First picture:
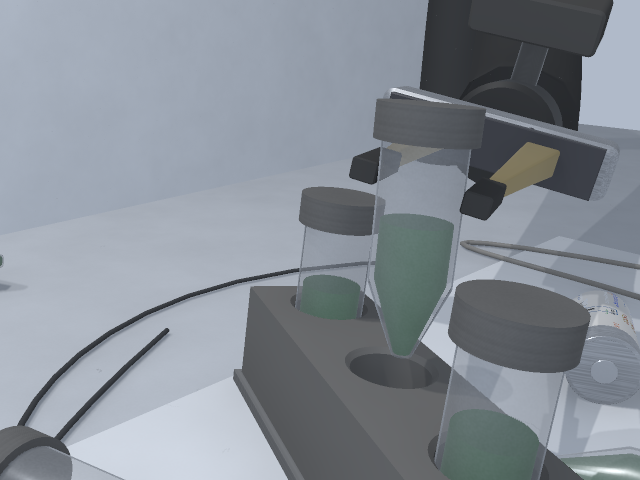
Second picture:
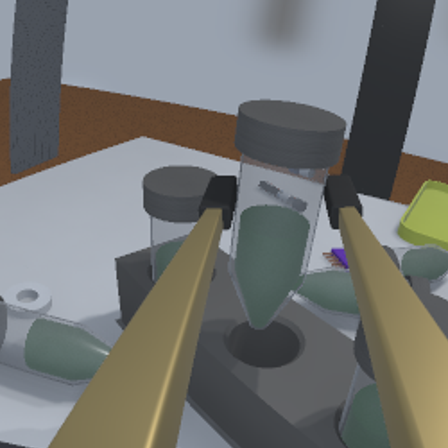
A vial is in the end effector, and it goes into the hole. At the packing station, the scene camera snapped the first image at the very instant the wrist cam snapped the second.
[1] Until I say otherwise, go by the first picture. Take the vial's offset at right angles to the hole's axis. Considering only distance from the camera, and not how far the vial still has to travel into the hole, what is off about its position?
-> It is too close to the camera

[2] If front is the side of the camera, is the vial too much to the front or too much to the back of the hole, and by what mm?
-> Too much to the front, 2.4 mm.
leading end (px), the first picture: (401, 354)
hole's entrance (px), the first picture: (391, 366)
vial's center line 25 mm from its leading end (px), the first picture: (409, 285)
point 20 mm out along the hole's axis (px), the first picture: (400, 313)
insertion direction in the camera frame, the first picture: [-0.12, 0.95, 0.27]
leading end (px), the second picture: (258, 324)
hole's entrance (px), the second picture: (264, 338)
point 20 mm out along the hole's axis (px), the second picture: (268, 300)
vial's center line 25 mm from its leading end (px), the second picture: (266, 273)
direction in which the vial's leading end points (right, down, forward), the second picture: [-0.15, 0.90, 0.41]
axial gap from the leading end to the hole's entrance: 6.2 mm
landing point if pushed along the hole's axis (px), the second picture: (257, 335)
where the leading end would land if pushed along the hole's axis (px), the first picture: (398, 370)
